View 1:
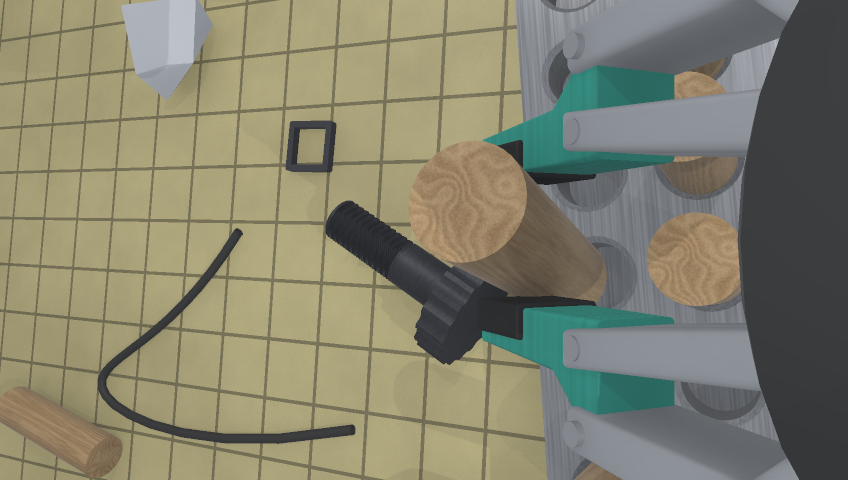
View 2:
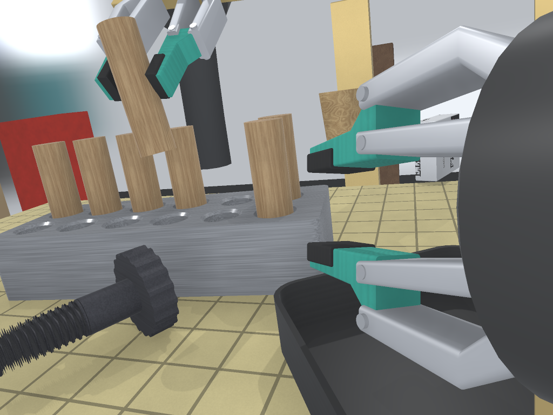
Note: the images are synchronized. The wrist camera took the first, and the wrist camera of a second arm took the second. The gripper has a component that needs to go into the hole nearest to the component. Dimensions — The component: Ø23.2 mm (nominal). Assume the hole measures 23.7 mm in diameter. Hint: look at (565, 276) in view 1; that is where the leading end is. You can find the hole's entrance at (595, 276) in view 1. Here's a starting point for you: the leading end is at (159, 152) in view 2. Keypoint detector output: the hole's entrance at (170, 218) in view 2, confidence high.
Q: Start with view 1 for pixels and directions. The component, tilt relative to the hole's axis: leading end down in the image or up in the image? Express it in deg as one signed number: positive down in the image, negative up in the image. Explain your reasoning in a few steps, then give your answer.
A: Leading end at (565, 276)
50 mm back along its center line: (513, 237)
If it were straight, that would be at (510, 269)
The difference has a component of 32.3 px up in the image
At about 4.52 px/mm, that's 32.3 / 4.52 = 7.1 mm
Its back end leans asin(7.1 / 50) = 8° that way, so its leading end points down in the image
=> +8

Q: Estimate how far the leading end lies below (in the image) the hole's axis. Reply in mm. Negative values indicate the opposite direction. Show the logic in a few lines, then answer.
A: Leading end at (565, 276), hole at (595, 276)
Gap along the axis ≈ 44.3 mm
Pushed straight in, it lands at (597, 280)
Its miss has a component of 4.0 px down in the image
Scale that way ≈ 2.93 px/mm
Offset = 4.0 / 2.93 = 1.4 mm
=> +1.4

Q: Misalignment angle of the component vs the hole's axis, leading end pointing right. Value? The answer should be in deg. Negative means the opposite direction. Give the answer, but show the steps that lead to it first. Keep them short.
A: Leading end at (565, 276)
50 mm back along its center line: (513, 237)
If it were straight, that would be at (510, 269)
The difference has a component of 3.2 px right
At about 4.34 px/mm, that's 3.2 / 4.34 = 0.7 mm
Its back end leans asin(0.7 / 50) = 1° that way, so its leading end points left
=> -1
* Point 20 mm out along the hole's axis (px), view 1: (582, 274)
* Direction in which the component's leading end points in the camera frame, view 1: [0.41, 0.22, 0.89]
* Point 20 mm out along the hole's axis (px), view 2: (164, 189)
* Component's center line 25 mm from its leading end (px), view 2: (146, 114)
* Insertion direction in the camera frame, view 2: [0.13, 0.96, 0.27]
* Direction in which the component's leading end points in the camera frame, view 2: [0.26, 0.94, 0.21]
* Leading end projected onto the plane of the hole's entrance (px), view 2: (172, 218)
